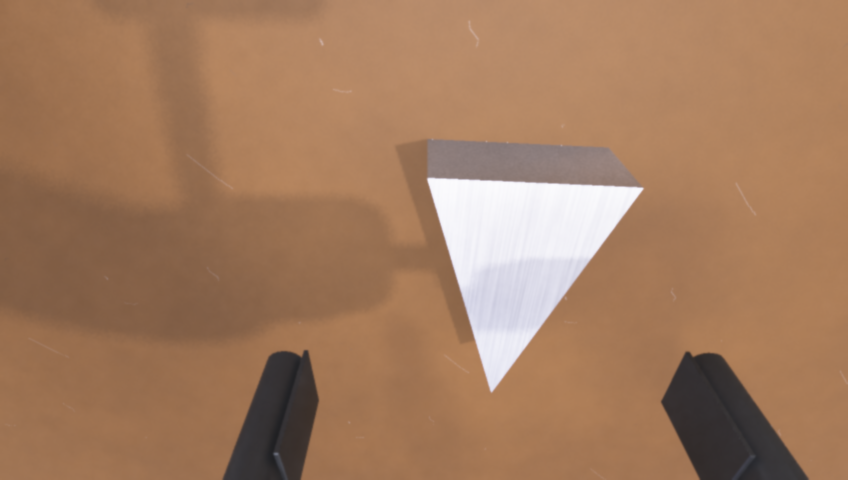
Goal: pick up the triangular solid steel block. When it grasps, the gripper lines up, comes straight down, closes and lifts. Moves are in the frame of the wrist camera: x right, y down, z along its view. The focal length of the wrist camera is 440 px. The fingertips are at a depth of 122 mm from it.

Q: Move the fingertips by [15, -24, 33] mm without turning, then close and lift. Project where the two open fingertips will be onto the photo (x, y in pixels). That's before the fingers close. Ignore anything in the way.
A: [379, 278] and [661, 279]

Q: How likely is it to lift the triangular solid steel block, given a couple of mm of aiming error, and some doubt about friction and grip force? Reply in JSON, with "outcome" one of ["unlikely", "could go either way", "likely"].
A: {"outcome": "unlikely"}
